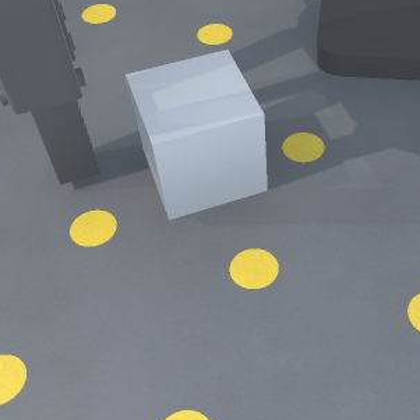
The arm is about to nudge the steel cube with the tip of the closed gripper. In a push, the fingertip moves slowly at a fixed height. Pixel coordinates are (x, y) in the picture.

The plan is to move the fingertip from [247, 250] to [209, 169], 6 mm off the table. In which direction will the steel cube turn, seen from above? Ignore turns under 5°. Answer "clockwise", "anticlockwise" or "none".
none
